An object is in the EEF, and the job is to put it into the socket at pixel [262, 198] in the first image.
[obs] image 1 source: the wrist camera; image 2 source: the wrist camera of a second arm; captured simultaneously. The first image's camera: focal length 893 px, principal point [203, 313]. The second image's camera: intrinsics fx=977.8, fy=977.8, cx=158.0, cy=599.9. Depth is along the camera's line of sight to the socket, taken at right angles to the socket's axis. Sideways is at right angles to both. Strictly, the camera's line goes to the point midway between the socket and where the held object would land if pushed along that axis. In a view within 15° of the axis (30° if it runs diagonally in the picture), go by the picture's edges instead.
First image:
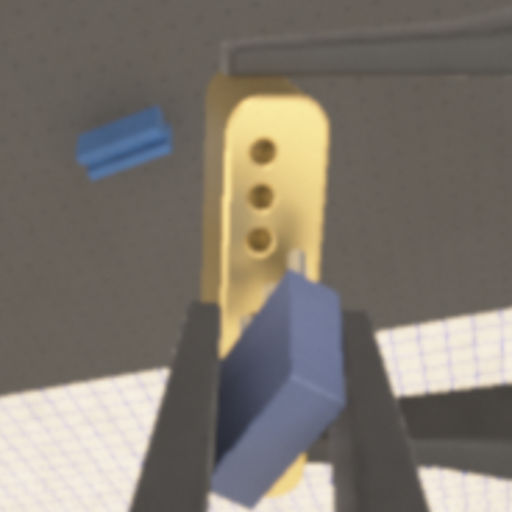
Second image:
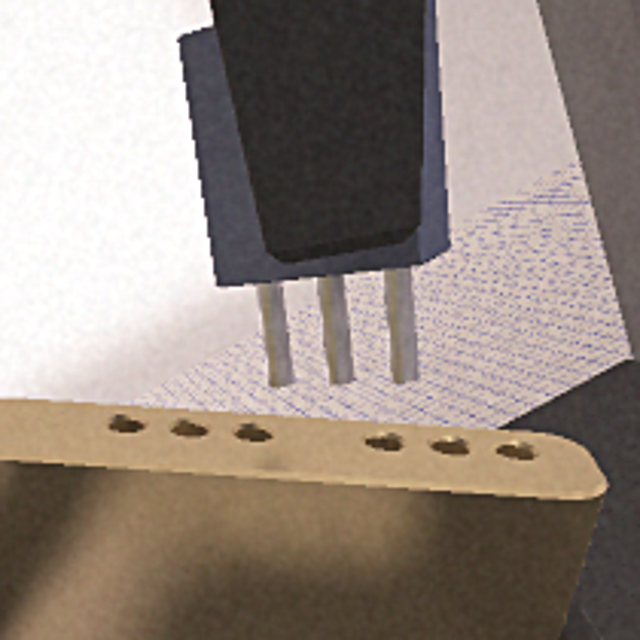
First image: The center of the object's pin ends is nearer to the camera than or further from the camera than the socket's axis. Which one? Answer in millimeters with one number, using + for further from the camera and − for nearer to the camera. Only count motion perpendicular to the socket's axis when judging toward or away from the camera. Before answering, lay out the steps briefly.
The first image: tip at [271, 290], socket at [262, 198]
The second image: tip at [341, 382], socket at [450, 445]
Let g be the gap along the axis, d the offset away from the first image's camera, and s the offset to the right in the first image
s ≈ -5.5 mm
In the first image it looks 14.7 mm out along the axis: 0.3 g + 0.95 d + 0.06 s = 14.7
In the second image it looks 5.3 mm out along the axis: 0.92 g - 0.26 d - 0.3 s = 5.3
Solving: g = 7.7 mm, d = 13.4 mm
So: 13.4

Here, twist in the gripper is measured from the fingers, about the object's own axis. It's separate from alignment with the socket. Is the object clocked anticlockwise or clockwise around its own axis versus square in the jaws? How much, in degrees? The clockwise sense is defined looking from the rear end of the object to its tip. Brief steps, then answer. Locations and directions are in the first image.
Across its tip, its midline runs from [264, 287] to [278, 294]
Square in the fingers, that would run from [263, 290] to [280, 291]
So it's rolled about 28° clockwise
So: clockwise, 28°

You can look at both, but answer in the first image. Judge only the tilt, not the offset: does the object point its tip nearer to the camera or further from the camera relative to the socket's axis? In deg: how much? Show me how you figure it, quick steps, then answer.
Tip at [271, 290]
30 mm back along its center line: [270, 404]
If it were straight, that would be at [304, 365]
The difference has a component of 24.8 px further from the camera
At about 6.11 px/mm, that's 24.8 / 6.11 = 4.1 mm
Its rear end leans asin(4.1 / 30) = 8° that way, so its tip points nearer to the camera
So: nearer, 8°

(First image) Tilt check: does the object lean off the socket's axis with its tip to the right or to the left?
right

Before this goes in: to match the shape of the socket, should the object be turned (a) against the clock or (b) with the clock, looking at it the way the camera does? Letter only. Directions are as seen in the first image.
a

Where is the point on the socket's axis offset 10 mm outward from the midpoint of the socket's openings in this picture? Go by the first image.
[270, 214]

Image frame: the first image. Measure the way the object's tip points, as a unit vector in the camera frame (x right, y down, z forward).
[0.07, -0.58, 0.81]

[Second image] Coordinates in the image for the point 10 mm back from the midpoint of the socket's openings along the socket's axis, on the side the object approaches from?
[466, 367]

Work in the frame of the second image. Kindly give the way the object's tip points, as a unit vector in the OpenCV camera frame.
[0.18, 0.90, 0.40]

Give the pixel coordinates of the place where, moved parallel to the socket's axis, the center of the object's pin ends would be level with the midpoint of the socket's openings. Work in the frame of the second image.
[333, 441]

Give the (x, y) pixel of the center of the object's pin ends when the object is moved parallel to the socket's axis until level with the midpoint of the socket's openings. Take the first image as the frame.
[265, 275]
